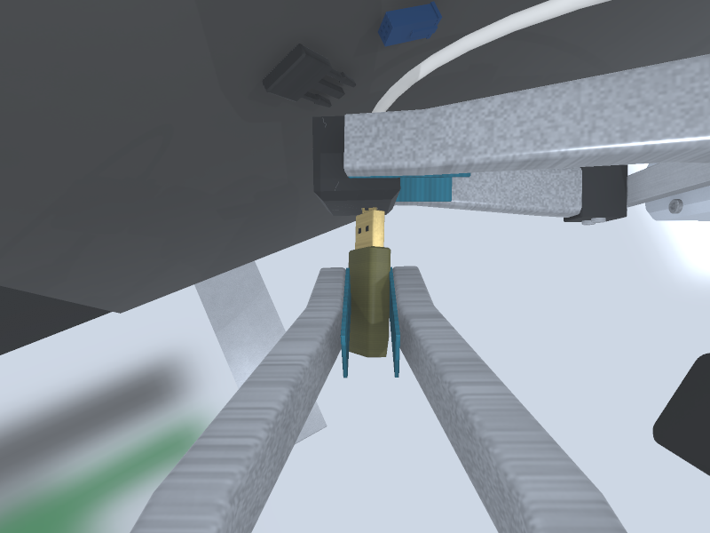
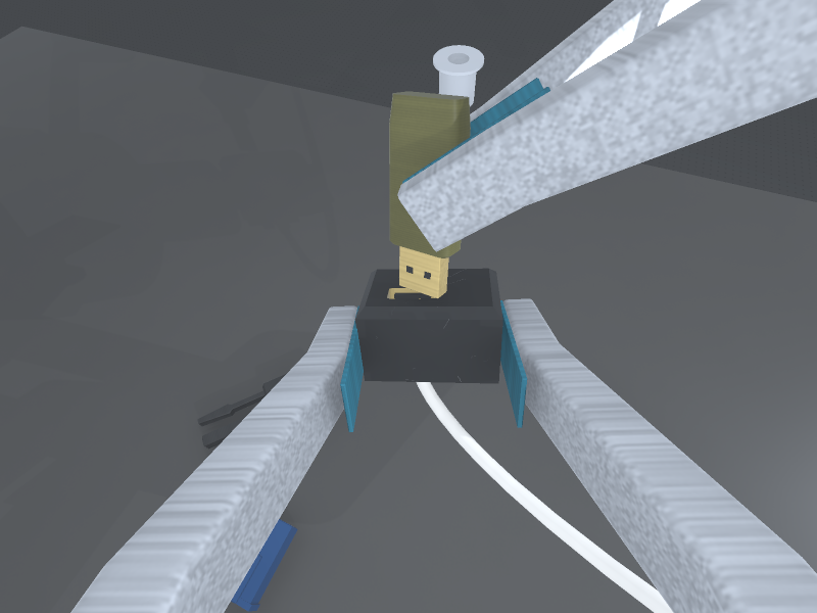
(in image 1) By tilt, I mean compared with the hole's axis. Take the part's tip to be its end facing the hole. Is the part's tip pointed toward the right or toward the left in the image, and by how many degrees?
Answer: Toward the right, 2.4°
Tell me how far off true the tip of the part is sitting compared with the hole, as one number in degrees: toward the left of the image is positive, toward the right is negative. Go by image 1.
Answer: -2.4°
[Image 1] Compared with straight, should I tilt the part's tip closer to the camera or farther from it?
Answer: Closer to the camera.
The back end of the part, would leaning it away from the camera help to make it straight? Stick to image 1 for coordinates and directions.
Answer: Yes
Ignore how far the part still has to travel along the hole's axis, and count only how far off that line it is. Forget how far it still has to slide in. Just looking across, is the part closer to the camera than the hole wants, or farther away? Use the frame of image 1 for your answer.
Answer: closer
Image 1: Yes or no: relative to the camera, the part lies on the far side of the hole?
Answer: No
